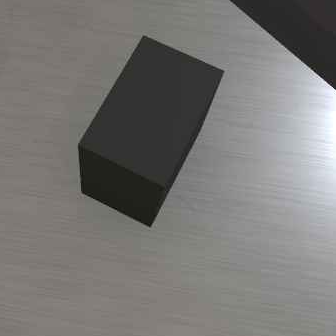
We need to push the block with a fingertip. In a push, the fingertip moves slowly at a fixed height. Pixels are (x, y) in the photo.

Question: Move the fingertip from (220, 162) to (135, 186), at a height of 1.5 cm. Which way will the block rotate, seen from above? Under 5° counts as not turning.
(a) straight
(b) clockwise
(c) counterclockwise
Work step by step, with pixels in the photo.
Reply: In the photo, it goes mostly left.
The center of mass is at (147, 136). Projected to the push's height, it's at (144, 150).
The push's line passes below the center of mass.
Pushing left, below the center of mass, turns it clockwise.
Answer: b
